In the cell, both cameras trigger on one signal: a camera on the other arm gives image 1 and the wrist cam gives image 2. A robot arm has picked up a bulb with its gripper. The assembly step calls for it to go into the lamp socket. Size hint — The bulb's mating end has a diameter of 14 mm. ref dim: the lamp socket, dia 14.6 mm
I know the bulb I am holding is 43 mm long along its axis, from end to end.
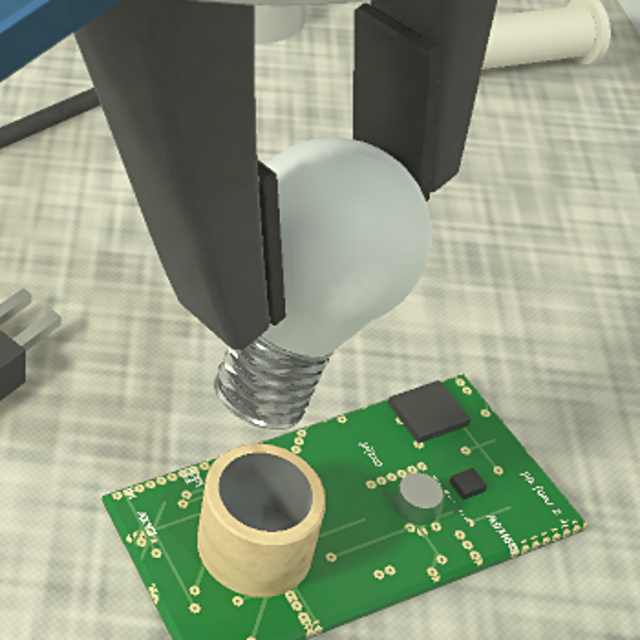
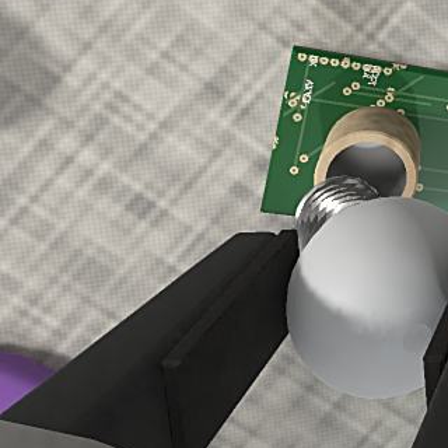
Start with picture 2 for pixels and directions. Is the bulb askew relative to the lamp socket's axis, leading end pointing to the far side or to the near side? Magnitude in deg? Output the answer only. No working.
6° to the far side

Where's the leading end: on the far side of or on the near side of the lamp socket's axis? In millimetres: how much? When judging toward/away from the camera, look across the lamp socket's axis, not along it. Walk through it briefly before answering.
Picture 2: leading end at (337, 215), lamp socket at (366, 179)
Picture 1: leading end at (256, 399), lamp socket at (265, 491)
Let g be the gap along the axis, d the offset away from picture 2's camera, and s the offset to the right in picture 2
s ≈ -3.2 mm
In picture 2 it looks 6.3 mm out along the axis: 0.39 g + 0.92 d + 0.02 s = 6.3
In picture 1 it looks 12.4 mm out along the axis: 0.59 g - 0.65 d + 0.48 s = 12.4
Solving: g = 21.3 mm, d = -2.1 mm
Answer: 2.1 mm to the near side

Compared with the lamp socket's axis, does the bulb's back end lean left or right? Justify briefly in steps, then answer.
Leading end at (337, 215)
30 mm back along its center line: (388, 294)
If it were straight, that would be at (309, 312)
The difference has a component of 72.8 px right
At about 7.73 px/mm, that's 72.8 / 7.73 = 9.4 mm
Its back end leans asin(9.4 / 30) = 18° that way, so its leading end points left
Answer: Right
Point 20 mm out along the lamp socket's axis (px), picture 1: (282, 410)
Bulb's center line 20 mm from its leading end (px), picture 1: (306, 290)
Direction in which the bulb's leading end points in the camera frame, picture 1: [-0.26, 0.85, 0.46]
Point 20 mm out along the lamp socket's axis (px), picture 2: (355, 225)
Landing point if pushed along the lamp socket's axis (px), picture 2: (351, 165)
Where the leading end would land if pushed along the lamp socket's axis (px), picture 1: (240, 486)

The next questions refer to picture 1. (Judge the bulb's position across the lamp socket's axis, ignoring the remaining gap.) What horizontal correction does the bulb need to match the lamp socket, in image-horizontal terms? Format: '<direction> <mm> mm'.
right 3.8 mm

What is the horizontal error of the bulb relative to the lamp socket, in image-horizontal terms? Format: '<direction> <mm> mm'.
left 3.8 mm
